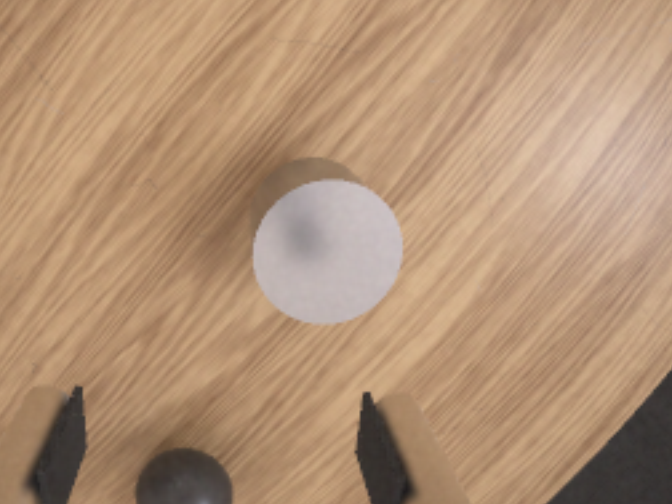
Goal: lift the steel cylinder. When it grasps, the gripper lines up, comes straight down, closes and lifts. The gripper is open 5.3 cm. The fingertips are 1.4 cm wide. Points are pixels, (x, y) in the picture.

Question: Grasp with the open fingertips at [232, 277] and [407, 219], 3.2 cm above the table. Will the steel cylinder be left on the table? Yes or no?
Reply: No
